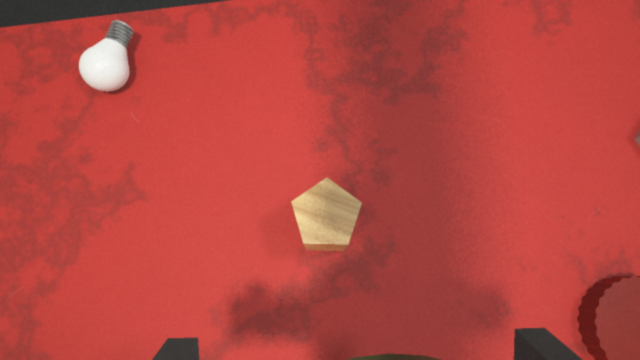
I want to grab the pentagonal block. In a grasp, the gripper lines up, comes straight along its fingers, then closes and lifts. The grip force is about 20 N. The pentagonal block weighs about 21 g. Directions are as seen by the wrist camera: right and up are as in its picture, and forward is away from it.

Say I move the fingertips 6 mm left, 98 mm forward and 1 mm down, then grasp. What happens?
The fingers miss it, and close on air.

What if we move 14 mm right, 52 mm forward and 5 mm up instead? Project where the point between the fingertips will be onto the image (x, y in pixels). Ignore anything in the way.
[379, 287]

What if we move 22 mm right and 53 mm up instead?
[428, 174]

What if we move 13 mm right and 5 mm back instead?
[402, 357]
